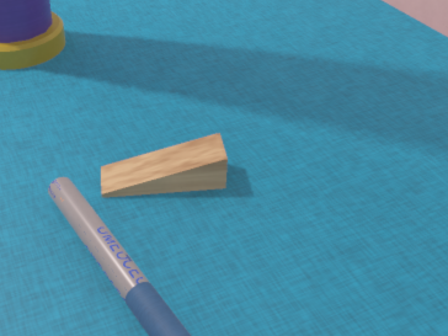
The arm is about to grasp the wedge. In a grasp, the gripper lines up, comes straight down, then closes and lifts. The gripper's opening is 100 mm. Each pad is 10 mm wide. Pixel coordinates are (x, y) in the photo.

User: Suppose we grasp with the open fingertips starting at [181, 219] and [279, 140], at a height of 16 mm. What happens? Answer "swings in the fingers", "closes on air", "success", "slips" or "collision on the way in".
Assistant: closes on air
